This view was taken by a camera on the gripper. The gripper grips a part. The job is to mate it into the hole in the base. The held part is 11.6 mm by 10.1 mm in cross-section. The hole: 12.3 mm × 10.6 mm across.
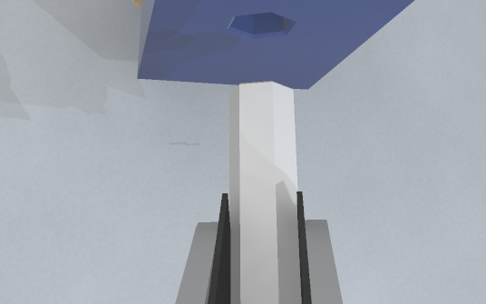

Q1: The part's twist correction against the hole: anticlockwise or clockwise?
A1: The twist correction is anticlockwise.
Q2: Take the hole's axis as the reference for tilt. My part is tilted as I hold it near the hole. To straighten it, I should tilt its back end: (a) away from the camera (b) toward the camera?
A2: a
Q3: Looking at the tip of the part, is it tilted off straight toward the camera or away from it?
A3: Away
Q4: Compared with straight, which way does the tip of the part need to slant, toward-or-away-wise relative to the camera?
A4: Toward the camera
